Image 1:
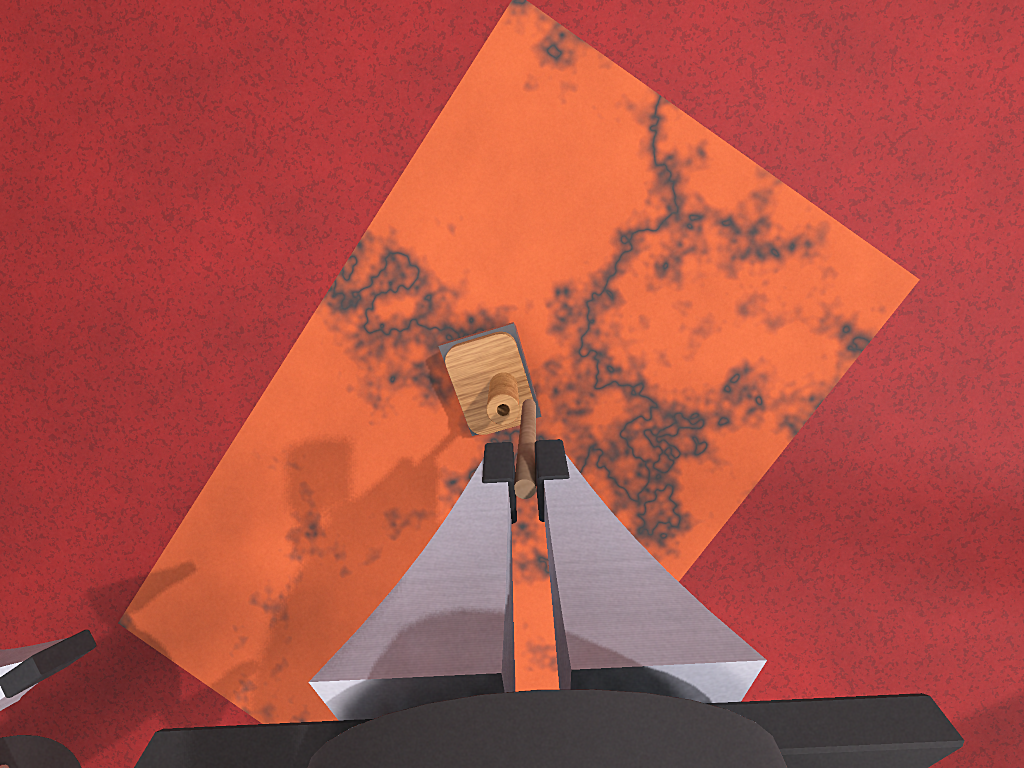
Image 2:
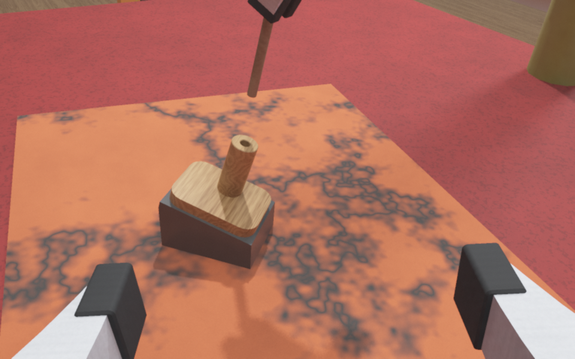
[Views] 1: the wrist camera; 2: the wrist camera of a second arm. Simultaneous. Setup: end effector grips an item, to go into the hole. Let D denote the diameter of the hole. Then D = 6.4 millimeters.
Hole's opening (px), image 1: (503, 410)
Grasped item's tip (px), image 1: (529, 405)
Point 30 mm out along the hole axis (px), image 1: (502, 437)
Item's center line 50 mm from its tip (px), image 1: (526, 457)
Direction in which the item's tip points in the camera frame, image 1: [0.05, -0.27, 0.96]
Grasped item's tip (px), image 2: (251, 94)
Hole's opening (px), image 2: (245, 143)
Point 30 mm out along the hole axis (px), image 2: (259, 102)
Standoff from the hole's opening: 23.8 mm
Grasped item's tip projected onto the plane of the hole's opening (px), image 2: (241, 126)
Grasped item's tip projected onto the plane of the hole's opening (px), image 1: (526, 387)
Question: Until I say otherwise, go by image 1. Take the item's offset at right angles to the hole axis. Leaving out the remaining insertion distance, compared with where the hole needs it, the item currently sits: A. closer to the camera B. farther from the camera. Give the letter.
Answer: A
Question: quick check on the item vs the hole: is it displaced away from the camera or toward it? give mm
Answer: toward the camera, 11.6 mm
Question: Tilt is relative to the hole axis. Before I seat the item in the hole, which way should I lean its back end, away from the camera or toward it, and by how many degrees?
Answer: Away from the camera, by 3 degrees.
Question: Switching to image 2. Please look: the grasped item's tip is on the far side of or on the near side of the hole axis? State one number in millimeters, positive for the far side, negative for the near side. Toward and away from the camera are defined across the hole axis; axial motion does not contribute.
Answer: +16.1
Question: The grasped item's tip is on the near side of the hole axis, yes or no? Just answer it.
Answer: No
